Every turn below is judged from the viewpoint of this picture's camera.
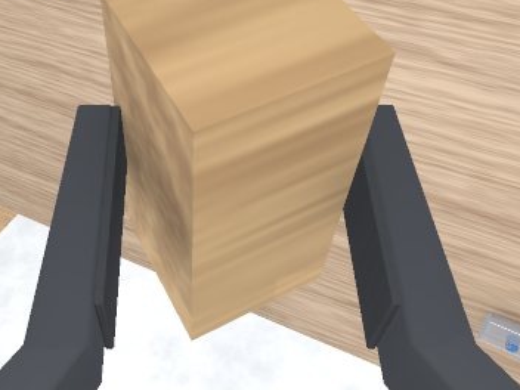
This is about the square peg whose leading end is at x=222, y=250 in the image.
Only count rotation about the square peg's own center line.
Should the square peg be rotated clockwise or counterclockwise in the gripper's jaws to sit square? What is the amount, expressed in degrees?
27 degrees clockwise
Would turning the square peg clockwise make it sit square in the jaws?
Yes
